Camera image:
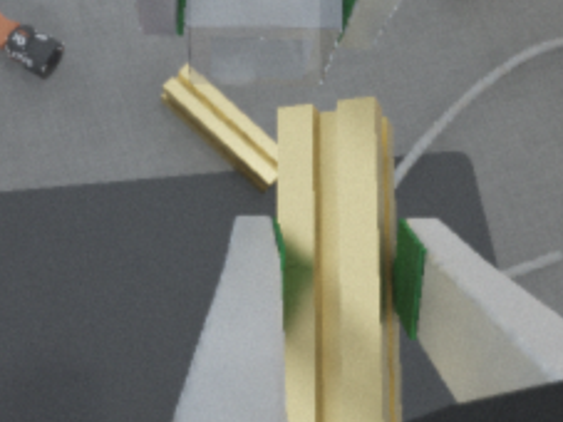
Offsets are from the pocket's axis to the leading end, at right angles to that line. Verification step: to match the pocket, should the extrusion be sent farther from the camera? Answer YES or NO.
NO

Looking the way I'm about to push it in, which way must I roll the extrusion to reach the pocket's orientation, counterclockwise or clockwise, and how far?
Clockwise, 24°.

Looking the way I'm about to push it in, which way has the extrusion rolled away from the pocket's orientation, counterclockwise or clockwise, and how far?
Counterclockwise, 24°.

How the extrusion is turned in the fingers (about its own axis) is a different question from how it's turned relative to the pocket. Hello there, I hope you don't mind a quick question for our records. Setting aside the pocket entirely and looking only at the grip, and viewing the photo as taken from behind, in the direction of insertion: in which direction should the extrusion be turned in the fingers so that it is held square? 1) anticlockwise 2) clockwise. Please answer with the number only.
2

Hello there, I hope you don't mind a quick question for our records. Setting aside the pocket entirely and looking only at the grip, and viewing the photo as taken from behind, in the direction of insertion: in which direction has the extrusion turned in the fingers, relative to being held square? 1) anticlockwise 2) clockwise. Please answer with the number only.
1

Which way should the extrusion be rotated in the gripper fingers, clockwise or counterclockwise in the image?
Clockwise

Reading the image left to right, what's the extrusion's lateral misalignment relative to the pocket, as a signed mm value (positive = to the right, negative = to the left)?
+16.2 mm
